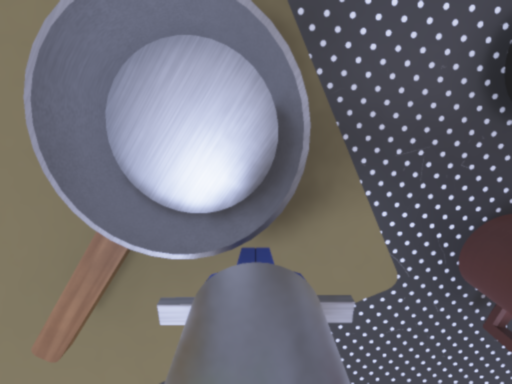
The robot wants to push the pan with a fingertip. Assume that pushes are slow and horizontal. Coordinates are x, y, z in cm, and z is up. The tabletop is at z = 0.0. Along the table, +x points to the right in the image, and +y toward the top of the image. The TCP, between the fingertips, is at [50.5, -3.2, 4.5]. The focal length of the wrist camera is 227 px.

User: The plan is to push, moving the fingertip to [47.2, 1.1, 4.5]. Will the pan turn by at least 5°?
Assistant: No

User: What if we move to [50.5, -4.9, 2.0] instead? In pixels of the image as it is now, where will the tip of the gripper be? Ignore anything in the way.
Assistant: [255, 258]

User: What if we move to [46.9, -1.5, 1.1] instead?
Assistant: [211, 216]
